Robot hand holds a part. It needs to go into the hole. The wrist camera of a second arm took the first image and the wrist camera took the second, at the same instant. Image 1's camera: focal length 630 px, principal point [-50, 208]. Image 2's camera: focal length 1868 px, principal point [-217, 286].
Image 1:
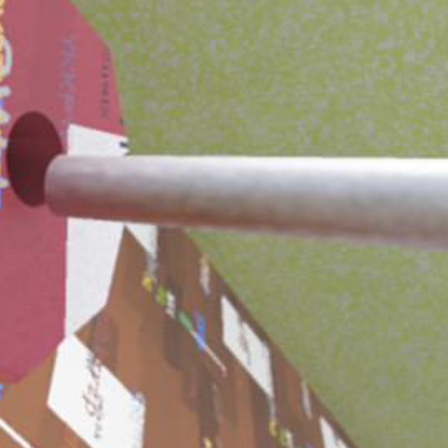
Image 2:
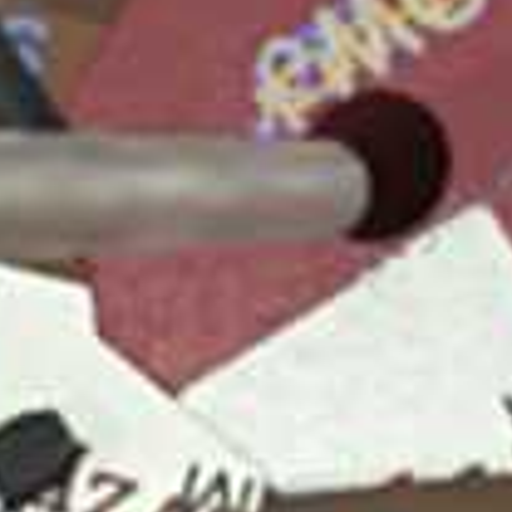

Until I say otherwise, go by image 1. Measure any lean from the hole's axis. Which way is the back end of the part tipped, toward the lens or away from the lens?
Away from the lens
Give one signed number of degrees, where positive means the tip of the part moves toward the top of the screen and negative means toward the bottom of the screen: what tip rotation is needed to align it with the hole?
-4
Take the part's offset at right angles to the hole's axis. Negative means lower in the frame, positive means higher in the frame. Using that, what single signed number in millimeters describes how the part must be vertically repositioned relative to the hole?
+3.9 mm
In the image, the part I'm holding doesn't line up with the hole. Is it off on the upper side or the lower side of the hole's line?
lower
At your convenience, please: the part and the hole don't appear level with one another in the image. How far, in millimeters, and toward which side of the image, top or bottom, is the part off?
Toward the bottom, 3.9 mm
